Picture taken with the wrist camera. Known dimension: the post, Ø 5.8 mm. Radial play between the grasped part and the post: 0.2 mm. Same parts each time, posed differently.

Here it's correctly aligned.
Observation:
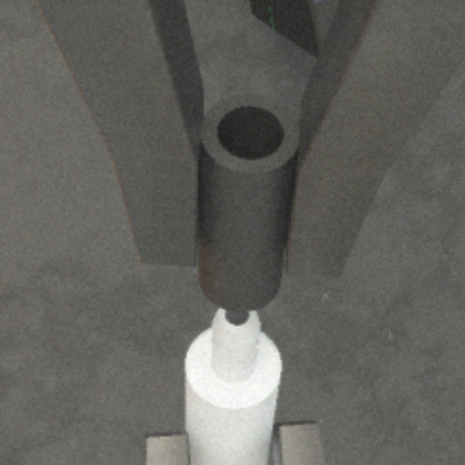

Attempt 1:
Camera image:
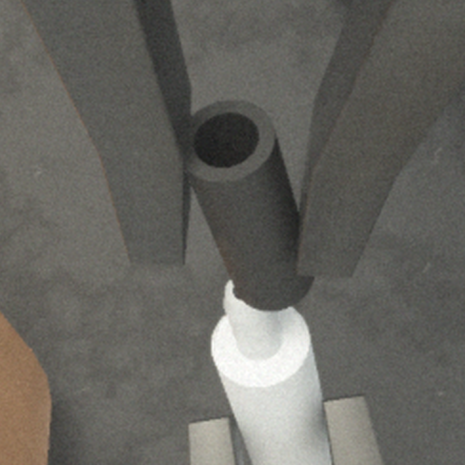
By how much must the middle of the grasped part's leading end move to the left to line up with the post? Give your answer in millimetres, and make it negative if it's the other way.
3
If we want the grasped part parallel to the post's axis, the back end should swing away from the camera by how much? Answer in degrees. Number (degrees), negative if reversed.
1
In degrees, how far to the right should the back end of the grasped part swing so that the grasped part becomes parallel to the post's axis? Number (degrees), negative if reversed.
3
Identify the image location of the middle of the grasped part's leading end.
(274, 276)
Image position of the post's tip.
(245, 289)

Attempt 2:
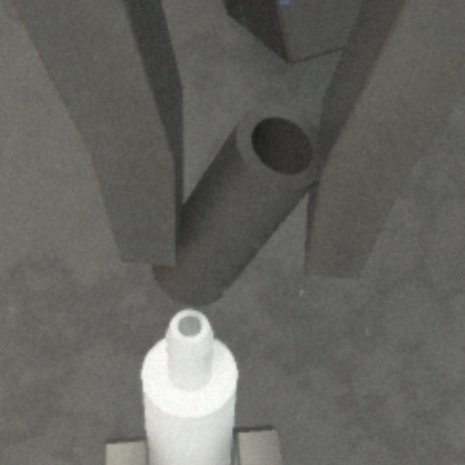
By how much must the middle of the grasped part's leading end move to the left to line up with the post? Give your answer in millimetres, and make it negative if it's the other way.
0
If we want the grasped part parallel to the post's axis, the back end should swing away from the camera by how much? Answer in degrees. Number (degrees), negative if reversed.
2
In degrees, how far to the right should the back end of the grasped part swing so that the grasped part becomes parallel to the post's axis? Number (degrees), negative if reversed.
-19
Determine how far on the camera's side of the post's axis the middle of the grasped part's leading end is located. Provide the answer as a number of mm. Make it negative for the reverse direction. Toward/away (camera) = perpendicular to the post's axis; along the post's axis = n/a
-1
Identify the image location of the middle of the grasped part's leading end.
(190, 269)
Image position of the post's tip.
(189, 326)

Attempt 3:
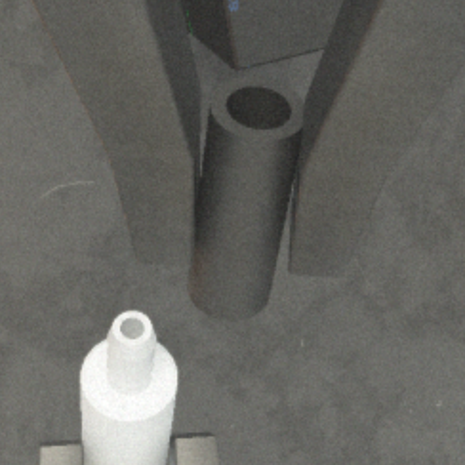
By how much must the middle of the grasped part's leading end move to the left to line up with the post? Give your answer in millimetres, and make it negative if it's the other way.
10
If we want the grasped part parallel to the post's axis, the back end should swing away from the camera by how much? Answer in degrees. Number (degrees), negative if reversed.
-11
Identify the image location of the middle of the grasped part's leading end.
(228, 290)
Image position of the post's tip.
(132, 328)

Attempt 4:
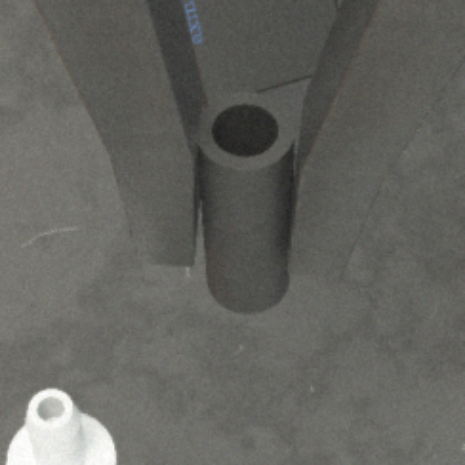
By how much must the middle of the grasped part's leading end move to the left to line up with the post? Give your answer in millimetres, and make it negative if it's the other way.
22
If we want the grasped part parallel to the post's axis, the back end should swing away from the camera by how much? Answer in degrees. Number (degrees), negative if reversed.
-1
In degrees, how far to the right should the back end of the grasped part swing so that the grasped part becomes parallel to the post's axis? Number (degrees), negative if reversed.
3
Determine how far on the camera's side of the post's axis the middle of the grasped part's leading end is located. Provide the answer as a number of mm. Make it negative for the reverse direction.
-14
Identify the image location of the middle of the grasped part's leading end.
(248, 279)
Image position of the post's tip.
(50, 409)

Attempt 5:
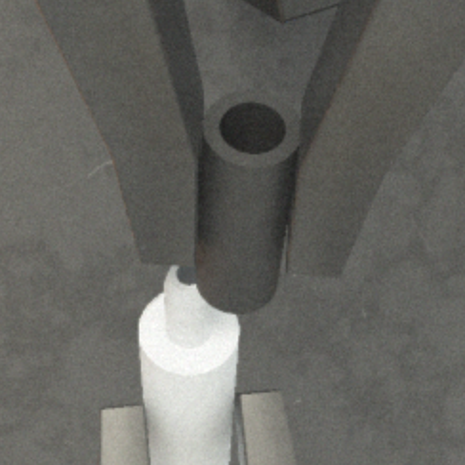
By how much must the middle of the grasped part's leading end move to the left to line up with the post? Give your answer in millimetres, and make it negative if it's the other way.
5
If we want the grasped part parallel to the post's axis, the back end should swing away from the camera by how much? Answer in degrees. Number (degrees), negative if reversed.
-2
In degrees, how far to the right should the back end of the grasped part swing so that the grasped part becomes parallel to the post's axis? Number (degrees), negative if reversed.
-1
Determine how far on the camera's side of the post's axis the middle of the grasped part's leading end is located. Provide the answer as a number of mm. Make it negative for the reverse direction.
1
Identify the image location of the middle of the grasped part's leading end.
(236, 280)
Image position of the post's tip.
(189, 274)

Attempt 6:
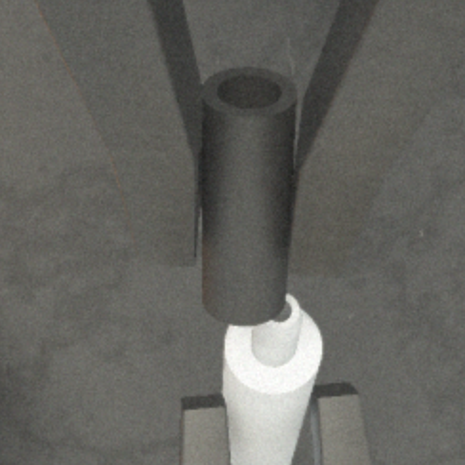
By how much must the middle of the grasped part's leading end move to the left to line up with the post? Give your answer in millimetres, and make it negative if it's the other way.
-4
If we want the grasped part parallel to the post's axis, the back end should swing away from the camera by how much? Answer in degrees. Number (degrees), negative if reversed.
-29
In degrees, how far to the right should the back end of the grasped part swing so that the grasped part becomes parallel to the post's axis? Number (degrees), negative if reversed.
4
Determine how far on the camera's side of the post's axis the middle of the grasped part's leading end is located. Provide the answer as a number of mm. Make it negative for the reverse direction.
1
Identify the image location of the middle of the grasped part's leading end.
(243, 300)
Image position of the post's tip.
(279, 310)
